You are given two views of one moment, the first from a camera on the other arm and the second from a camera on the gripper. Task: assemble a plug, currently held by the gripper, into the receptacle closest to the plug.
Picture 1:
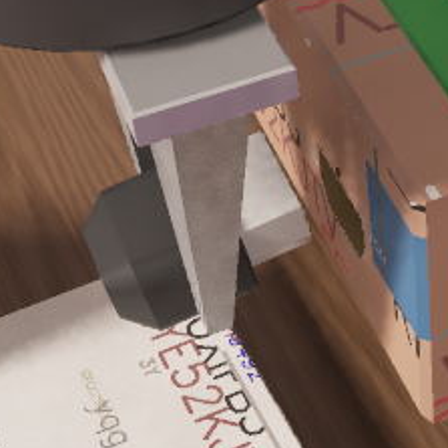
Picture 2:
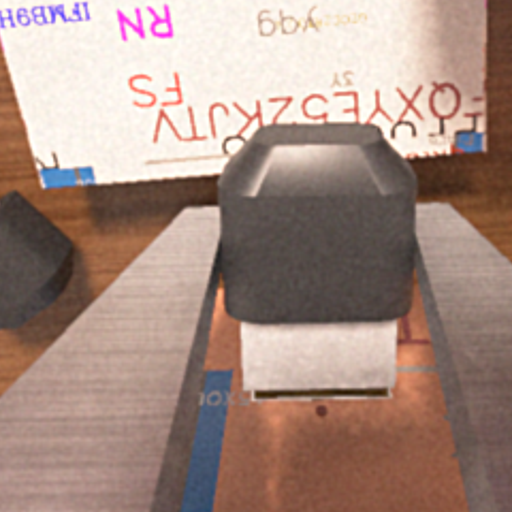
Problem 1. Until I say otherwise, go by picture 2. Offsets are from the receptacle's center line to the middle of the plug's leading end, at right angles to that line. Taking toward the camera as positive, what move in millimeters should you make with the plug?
-9 mm
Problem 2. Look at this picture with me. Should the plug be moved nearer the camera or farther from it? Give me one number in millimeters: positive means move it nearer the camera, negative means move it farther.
-9 mm
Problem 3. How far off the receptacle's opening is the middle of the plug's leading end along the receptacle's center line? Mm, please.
10 mm
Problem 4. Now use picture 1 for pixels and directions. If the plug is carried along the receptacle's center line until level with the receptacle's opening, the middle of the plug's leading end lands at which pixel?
[339, 174]
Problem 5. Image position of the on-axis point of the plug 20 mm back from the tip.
[191, 233]
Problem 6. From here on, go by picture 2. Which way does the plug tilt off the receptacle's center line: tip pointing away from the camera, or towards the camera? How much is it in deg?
8.7° towards
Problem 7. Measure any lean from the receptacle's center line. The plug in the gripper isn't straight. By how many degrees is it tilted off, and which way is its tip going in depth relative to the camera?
8.7°, tip toward the camera
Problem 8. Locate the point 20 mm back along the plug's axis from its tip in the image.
[317, 247]
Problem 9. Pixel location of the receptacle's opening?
[320, 367]
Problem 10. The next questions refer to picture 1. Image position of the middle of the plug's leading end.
[289, 190]
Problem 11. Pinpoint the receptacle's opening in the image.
[342, 207]
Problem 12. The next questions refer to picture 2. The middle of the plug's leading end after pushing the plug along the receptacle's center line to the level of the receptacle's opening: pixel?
[319, 409]
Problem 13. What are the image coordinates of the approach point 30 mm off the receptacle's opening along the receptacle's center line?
[318, 225]
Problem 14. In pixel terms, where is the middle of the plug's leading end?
[318, 362]
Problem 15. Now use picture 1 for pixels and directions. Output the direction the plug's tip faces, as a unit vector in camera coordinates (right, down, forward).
[0.91, -0.40, 0.08]
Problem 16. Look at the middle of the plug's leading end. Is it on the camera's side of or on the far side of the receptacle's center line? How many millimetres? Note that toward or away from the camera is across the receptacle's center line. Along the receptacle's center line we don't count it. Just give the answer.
7 mm to the camera's side
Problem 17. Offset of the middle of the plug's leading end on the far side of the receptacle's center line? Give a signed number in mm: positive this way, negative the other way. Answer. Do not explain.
-7
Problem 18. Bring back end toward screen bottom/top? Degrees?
Toward screen top, 5.7°
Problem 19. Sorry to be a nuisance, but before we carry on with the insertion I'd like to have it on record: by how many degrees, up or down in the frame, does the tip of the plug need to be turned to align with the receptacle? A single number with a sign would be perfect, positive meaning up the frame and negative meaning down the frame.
-5.7°
